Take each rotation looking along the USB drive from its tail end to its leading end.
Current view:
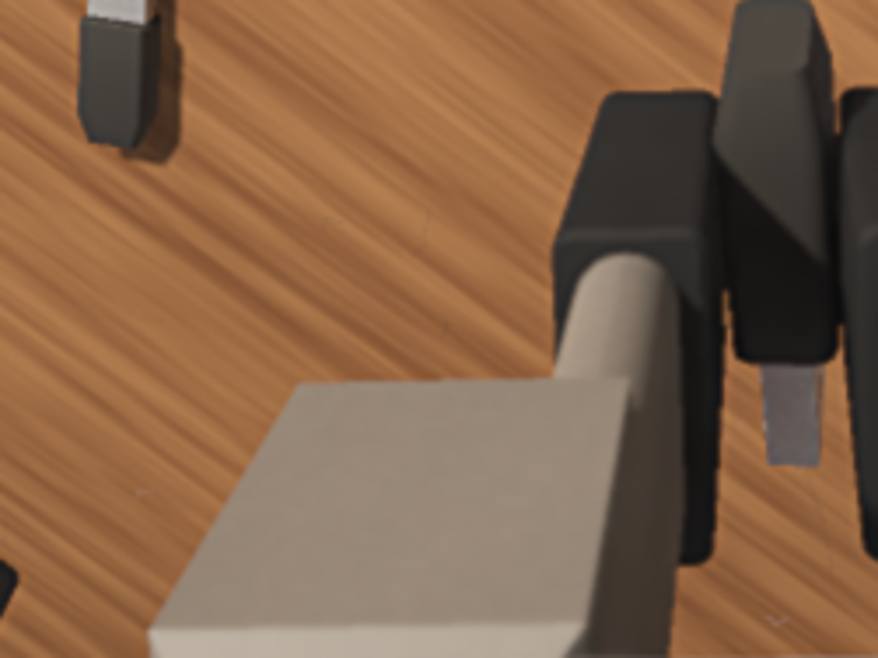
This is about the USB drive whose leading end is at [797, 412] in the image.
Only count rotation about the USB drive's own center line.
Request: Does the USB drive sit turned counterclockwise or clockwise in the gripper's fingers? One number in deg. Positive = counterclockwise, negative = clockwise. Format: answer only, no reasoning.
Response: -5
